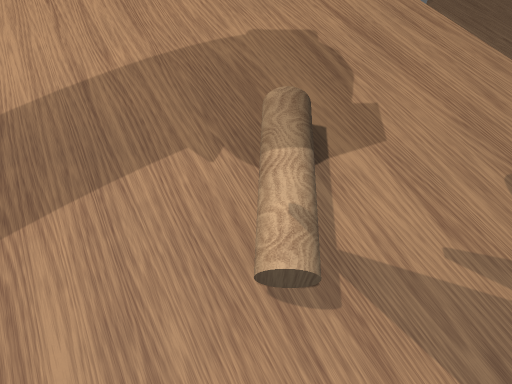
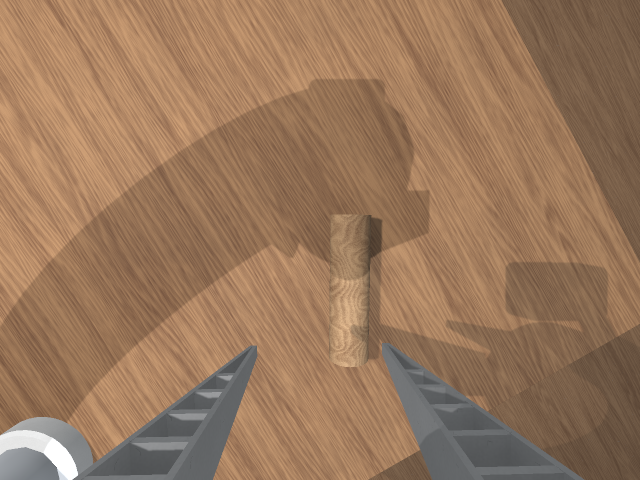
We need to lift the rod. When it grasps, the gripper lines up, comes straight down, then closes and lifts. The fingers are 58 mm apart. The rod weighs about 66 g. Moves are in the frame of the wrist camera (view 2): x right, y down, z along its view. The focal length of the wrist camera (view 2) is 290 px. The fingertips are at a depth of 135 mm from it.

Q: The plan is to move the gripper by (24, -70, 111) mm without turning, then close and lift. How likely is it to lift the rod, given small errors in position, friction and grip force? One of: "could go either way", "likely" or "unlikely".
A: likely

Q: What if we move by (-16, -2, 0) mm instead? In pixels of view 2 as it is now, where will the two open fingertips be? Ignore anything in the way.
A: (221, 345) and (346, 343)

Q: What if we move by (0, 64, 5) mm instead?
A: (259, 478) and (379, 476)

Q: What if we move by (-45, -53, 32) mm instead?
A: (191, 237) and (292, 235)

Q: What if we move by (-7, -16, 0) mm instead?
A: (241, 316) and (366, 314)
